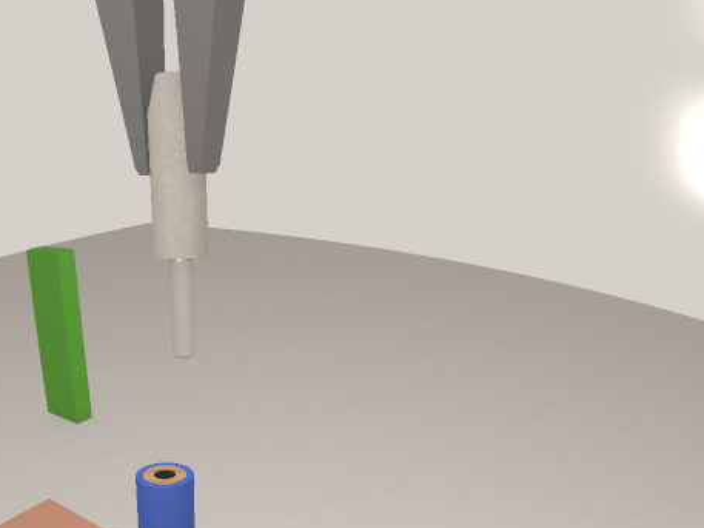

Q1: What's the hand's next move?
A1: Move the gripped banana plug 4.2 mm to the left and 4.4 mm away from the viewer. Then guide it straight in.

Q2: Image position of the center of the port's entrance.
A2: (164, 474)

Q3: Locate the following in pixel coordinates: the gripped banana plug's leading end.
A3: (184, 356)

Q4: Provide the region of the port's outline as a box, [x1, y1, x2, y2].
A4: [154, 470, 175, 479]

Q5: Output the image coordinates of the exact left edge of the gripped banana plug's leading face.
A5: (176, 356)

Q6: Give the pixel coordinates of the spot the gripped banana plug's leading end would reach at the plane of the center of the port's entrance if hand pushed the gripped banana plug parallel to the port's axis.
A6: (186, 483)

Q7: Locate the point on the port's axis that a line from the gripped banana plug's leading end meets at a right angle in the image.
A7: (160, 351)
